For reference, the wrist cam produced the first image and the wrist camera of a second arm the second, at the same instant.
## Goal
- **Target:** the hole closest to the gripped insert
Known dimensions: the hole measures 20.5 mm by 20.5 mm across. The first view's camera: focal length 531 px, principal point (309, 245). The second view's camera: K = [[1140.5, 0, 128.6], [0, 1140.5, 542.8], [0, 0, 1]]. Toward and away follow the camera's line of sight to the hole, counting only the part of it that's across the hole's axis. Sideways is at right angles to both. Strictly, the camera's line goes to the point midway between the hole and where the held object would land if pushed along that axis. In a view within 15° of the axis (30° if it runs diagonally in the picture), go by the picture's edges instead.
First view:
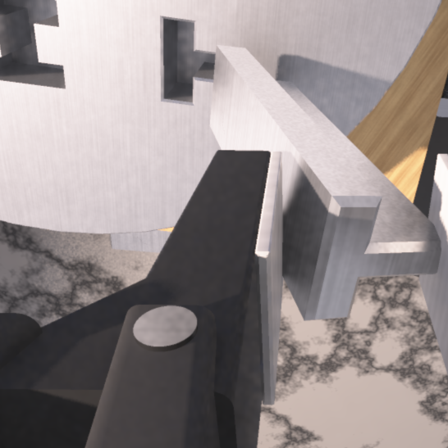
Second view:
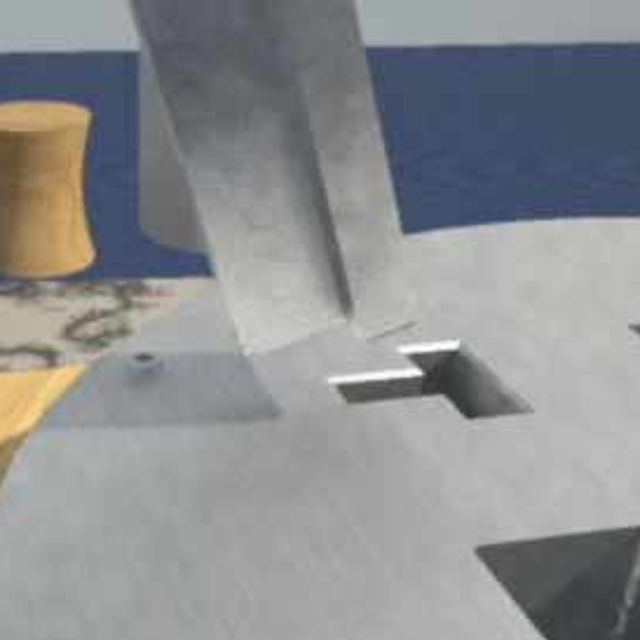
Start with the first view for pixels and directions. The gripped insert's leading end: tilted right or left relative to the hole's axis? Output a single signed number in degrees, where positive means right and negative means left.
-17
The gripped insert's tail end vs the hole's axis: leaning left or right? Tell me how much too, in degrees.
Right, 17°
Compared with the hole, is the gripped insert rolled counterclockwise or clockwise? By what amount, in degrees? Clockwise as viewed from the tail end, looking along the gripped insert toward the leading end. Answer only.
Clockwise, 2°
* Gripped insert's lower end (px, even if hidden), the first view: (251, 88)
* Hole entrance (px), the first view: (202, 66)
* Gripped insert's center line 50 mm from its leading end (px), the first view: (316, 173)
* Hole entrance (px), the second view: (416, 382)
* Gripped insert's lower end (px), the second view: (316, 324)
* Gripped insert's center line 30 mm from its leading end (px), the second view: (252, 85)
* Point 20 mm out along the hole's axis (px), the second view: (439, 229)
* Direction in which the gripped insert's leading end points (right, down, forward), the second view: [0.32, 0.75, 0.58]
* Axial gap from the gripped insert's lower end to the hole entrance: 9 mm
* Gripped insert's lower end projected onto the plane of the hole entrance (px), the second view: (310, 387)
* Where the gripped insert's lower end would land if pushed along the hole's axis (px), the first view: (254, 79)
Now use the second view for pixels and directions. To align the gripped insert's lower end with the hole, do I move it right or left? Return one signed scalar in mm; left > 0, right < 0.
-13
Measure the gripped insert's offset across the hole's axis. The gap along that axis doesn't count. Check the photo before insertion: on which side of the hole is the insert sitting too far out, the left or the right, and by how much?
The left, 13 mm
